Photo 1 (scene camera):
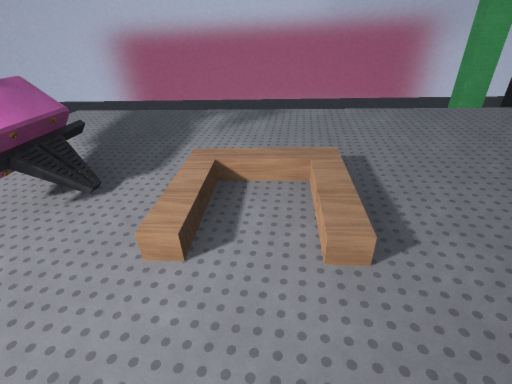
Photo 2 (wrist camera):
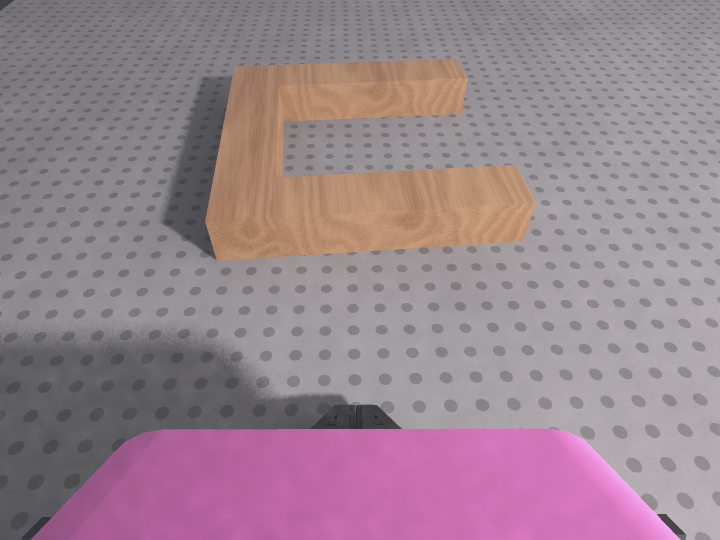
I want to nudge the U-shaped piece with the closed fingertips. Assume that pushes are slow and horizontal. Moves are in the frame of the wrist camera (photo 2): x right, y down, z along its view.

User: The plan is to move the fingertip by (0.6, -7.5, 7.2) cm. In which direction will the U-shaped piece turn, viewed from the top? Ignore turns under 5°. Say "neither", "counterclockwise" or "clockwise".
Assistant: counterclockwise
